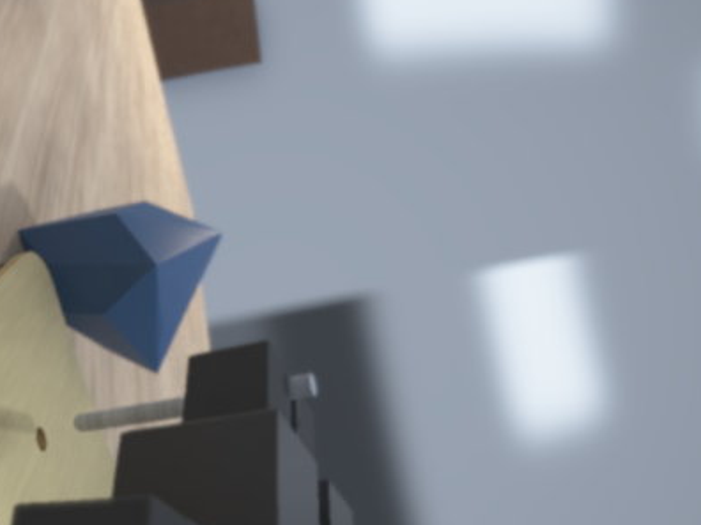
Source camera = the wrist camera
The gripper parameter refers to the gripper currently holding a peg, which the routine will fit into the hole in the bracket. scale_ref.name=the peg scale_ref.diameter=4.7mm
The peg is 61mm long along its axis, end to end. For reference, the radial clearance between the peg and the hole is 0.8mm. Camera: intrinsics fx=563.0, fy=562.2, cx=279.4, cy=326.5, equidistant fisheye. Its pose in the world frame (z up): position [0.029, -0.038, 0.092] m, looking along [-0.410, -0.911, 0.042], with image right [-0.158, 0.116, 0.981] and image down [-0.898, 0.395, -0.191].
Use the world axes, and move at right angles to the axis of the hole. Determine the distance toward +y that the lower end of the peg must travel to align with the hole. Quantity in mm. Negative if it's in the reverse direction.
3.2
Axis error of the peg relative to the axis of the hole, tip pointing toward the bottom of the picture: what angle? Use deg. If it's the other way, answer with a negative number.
-1
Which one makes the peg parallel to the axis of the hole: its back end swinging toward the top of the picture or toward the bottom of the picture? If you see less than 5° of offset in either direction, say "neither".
neither
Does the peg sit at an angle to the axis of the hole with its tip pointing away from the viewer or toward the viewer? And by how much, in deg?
17° away
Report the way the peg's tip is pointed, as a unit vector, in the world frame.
[-0.13, -0.26, -0.96]
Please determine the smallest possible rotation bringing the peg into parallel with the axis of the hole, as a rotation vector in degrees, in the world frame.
[15, -8, 0]
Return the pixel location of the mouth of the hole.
[41, 439]
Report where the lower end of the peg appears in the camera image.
[75, 423]
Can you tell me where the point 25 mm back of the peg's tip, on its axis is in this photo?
[160, 410]
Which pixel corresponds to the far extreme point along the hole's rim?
[46, 438]
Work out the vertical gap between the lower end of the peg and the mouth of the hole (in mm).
9.1
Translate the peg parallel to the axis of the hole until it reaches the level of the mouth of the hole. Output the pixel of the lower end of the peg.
[43, 429]
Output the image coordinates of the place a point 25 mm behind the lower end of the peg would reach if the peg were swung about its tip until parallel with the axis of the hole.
[170, 406]
